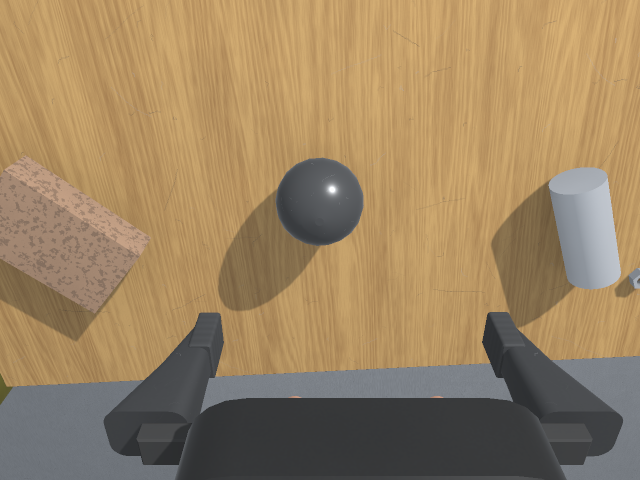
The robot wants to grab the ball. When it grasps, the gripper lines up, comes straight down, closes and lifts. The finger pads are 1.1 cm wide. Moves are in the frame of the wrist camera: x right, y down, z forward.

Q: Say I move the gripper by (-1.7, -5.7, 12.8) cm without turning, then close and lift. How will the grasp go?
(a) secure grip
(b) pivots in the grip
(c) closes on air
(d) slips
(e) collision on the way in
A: a
